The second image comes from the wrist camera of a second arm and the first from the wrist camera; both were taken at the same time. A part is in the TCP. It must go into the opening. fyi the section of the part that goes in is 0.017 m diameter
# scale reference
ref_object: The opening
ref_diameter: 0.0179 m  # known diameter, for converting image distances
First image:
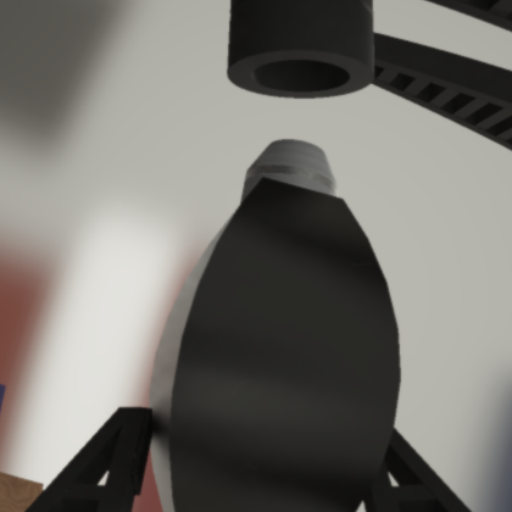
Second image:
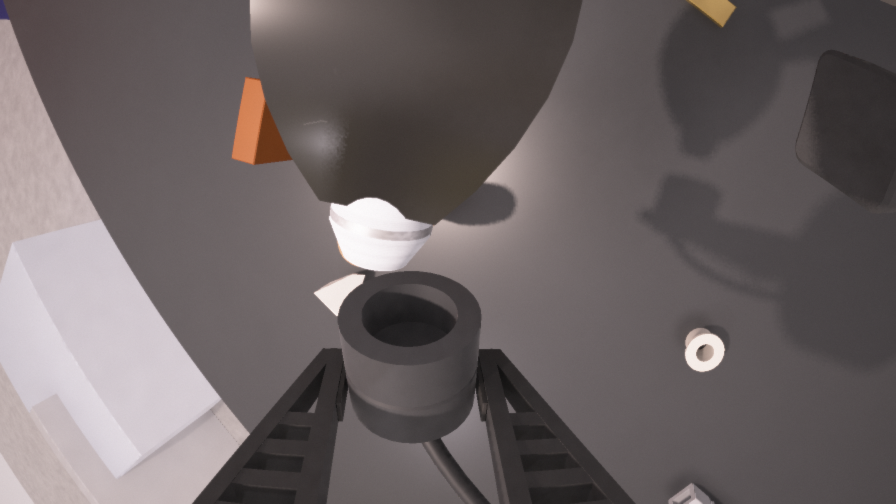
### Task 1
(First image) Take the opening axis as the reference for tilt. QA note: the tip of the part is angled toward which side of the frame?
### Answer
Right

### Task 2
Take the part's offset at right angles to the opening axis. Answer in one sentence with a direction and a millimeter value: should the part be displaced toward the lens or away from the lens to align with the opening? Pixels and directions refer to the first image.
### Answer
It should be displaced 5.5 mm toward the lens.

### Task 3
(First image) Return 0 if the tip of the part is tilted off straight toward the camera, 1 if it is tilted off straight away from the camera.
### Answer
1
